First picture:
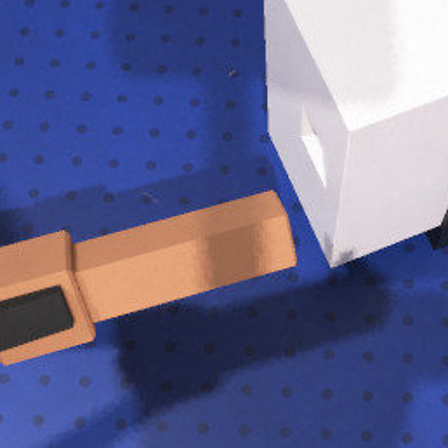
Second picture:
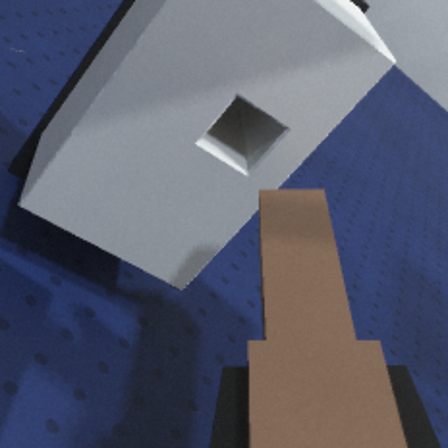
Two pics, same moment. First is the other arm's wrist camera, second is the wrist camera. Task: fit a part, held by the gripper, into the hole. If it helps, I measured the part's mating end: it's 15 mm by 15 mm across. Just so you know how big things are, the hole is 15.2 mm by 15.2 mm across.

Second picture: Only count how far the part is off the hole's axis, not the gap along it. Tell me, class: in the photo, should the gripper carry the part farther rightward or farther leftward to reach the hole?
It should carry it farther leftward.
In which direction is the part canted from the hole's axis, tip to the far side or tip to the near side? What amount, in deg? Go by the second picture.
4.4° to the far side
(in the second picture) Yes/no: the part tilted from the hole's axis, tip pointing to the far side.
yes
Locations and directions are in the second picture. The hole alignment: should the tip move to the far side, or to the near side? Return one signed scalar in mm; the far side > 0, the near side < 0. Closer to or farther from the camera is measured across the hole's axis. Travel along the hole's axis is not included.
-15.3
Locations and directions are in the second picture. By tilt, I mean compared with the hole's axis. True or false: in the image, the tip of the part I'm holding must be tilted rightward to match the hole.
False
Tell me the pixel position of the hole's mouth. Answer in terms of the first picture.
(314, 146)
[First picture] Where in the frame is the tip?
(286, 226)
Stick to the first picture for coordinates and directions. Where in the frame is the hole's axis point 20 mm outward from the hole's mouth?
(243, 173)
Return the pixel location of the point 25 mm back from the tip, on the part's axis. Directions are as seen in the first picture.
(193, 252)
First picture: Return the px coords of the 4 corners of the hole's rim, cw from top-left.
(303, 108), (327, 157), (324, 184), (302, 137)
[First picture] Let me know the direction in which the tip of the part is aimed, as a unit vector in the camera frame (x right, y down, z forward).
[0.95, -0.27, 0.12]
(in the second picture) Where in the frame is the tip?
(290, 214)
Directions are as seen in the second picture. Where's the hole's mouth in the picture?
(243, 136)
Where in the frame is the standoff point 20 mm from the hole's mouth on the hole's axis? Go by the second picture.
(250, 180)
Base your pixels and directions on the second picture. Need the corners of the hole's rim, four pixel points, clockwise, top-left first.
(237, 97), (287, 130), (248, 173), (199, 143)
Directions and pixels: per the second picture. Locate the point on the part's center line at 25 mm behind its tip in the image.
(298, 279)
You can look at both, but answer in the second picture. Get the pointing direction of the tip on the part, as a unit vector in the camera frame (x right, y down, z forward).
[0.02, -0.49, 0.87]
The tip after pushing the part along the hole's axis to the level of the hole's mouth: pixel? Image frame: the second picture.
(282, 181)
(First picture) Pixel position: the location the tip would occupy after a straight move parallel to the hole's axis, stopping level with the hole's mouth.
(338, 206)
